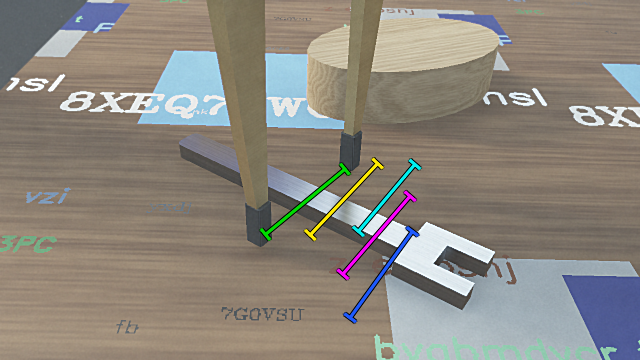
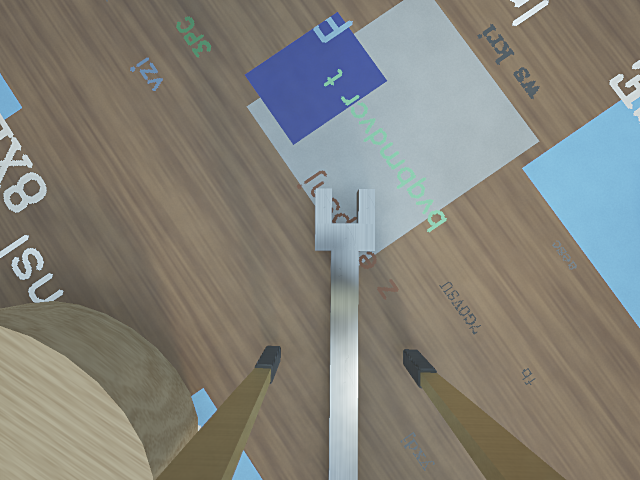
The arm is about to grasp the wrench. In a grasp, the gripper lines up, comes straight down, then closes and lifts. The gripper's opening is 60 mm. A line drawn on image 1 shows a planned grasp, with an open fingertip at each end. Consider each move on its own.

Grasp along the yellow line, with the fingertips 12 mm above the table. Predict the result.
The fingers miss it, and close on air.

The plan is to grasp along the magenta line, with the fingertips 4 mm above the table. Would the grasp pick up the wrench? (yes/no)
yes
